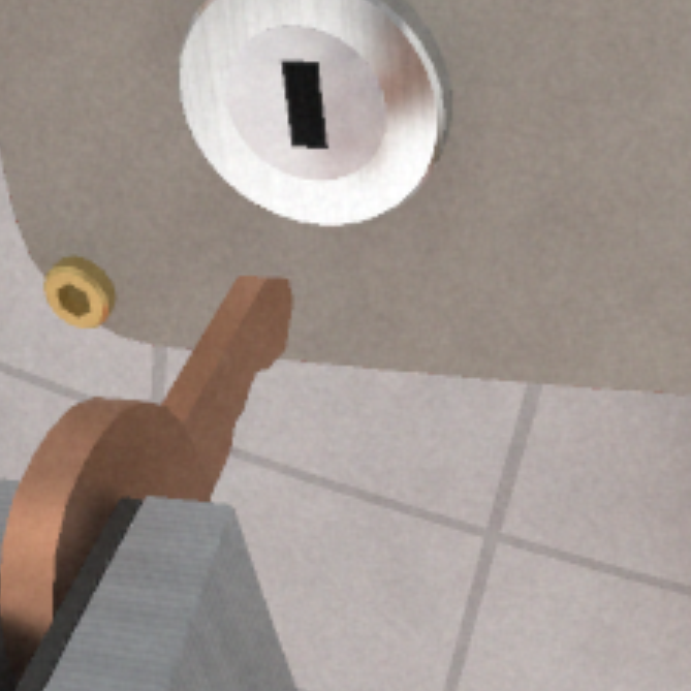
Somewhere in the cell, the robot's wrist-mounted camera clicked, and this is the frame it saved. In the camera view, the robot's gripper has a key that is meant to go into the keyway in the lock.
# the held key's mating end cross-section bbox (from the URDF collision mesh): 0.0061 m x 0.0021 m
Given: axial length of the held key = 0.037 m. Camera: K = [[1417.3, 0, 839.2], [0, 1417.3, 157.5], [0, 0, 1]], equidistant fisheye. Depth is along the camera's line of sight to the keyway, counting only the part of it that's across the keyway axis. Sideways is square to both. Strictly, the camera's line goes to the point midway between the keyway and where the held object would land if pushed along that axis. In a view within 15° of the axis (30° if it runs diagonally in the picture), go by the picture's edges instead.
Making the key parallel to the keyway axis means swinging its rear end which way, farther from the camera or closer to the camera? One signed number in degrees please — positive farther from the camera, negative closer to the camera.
-0.1

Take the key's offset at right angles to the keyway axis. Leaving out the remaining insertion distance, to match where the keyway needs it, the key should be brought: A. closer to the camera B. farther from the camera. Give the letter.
A

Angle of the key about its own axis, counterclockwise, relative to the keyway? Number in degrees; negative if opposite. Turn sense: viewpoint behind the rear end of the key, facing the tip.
3.0
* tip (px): [276, 289]
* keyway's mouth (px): [304, 104]
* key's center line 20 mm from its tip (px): [167, 486]
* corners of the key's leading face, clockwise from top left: [260, 277], [288, 278], [293, 300], [265, 299]
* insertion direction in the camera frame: [0.01, -0.49, 0.87]
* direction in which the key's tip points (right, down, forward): [0.01, -0.49, 0.87]
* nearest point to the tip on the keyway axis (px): [261, 165]
